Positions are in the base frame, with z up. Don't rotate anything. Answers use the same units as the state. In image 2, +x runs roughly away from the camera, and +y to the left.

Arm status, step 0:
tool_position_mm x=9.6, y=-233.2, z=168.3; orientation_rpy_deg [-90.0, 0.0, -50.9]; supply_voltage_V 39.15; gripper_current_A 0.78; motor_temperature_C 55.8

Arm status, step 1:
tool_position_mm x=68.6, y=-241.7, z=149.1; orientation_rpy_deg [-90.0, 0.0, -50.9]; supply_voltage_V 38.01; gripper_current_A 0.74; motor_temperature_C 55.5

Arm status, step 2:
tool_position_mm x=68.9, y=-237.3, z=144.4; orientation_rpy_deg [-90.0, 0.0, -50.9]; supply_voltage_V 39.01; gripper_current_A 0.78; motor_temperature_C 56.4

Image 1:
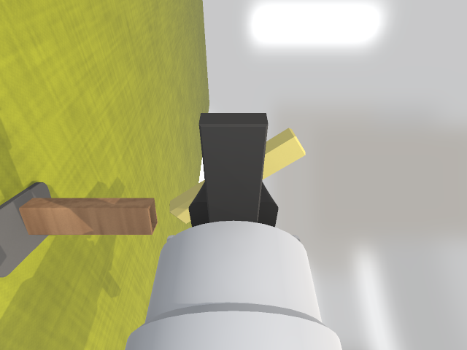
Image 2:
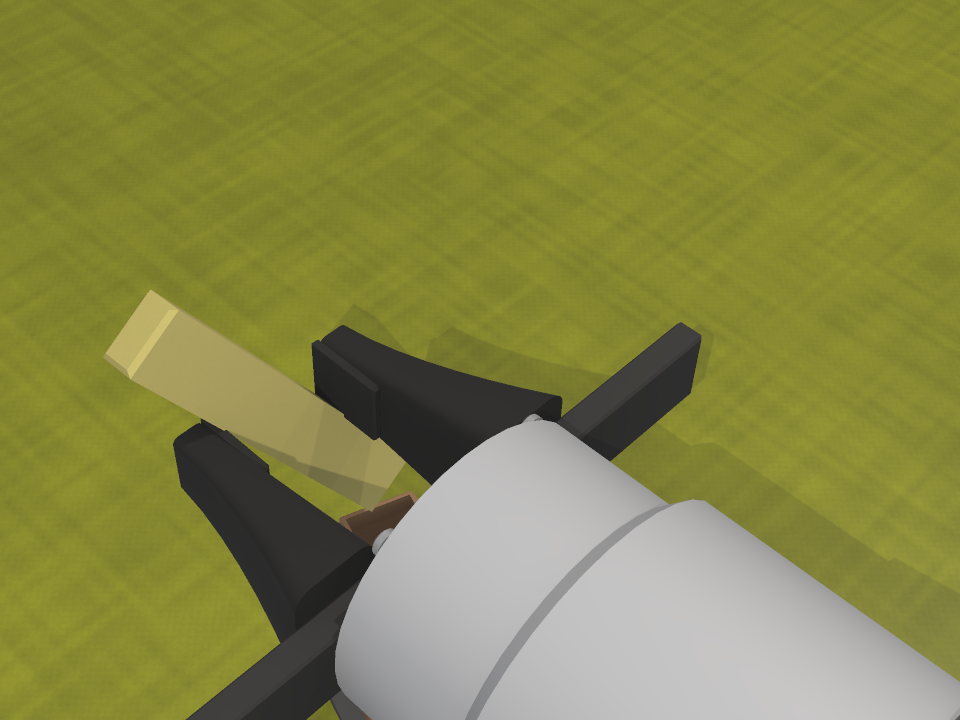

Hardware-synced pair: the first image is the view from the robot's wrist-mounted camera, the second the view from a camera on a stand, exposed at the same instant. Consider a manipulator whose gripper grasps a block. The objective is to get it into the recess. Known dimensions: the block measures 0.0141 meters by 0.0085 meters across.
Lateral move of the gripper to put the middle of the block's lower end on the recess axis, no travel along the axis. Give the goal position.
x=65.9, y=-238.3, z=144.4
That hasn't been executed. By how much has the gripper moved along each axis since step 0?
x=59.3, y=-4.1, z=-23.9
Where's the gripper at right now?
x=68.9, y=-237.3, z=144.4
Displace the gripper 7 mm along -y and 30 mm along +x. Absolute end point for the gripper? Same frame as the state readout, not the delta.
x=98.9, y=-244.3, z=144.4
